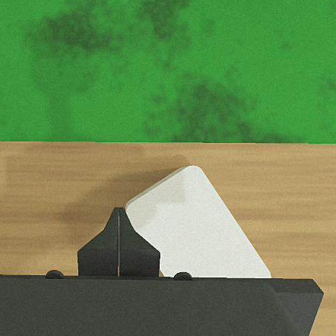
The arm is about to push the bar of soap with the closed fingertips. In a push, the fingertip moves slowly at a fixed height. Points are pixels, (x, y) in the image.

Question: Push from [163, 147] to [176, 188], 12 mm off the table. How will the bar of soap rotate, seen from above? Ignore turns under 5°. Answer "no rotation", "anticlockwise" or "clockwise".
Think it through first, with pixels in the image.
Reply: In the image, it goes mostly down.
The center of mass is at [192, 239].
The push's line passes through the center of mass.
Pushing down, through the center of mass, slides it with almost no turn.
Answer: no rotation
